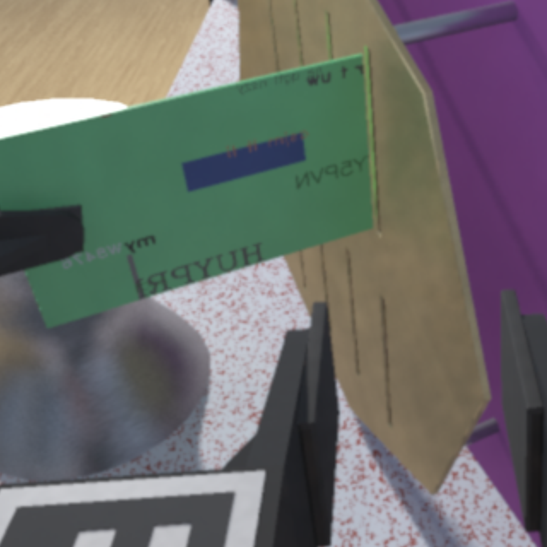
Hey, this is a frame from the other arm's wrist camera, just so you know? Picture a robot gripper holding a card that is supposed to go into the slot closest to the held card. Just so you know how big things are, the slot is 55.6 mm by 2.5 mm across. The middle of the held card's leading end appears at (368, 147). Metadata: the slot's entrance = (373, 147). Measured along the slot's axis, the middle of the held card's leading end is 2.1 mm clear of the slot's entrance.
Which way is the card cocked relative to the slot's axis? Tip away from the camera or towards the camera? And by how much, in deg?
towards, 2°
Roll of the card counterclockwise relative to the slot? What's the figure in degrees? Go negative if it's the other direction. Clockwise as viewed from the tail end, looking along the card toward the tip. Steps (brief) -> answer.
Across its tip, its midline runs from (363, 59) to (373, 223)
Matched to the slot, that would run from (360, 56) to (375, 226)
So it's rolled about 3° clockwise
So: -3
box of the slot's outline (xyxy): [365, 47, 380, 235]
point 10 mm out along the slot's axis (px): (337, 157)
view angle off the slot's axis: 71°
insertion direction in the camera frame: [0.88, -0.27, 0.38]
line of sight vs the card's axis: 73°
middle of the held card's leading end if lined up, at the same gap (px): (366, 149)
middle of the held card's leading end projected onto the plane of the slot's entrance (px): (375, 145)
